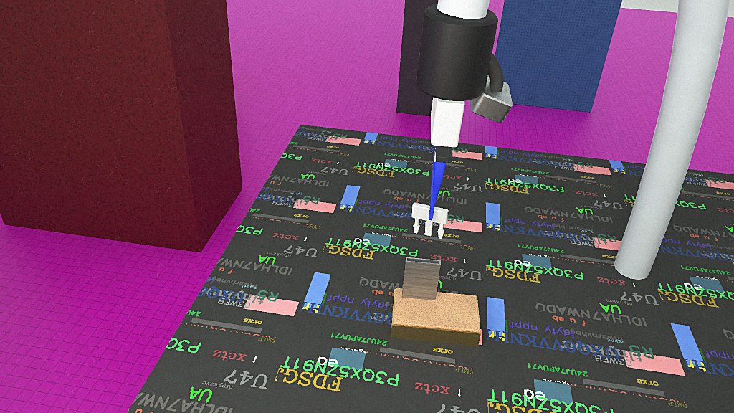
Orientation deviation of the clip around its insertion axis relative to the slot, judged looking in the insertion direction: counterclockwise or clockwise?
clockwise

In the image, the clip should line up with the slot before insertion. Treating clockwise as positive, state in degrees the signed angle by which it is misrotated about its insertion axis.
+16°

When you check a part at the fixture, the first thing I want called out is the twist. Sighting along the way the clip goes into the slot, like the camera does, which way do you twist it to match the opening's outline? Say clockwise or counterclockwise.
counterclockwise

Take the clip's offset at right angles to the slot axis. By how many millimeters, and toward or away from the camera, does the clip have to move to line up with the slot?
17.6 mm toward the camera.

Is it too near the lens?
No

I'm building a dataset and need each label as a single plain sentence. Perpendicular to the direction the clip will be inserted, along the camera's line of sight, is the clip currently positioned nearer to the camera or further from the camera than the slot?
It is positioned further from the camera.

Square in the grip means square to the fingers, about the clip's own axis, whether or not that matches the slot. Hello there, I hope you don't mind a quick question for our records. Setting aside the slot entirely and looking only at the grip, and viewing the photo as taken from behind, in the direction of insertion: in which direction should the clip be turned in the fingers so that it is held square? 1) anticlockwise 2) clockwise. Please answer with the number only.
1

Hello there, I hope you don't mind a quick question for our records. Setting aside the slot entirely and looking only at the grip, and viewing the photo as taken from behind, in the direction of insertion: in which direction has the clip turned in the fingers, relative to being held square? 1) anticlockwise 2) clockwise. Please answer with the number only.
2

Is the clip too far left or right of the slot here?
right

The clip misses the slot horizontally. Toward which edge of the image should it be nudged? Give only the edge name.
left

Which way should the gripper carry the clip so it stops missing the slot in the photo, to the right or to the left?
It should carry it to the left.
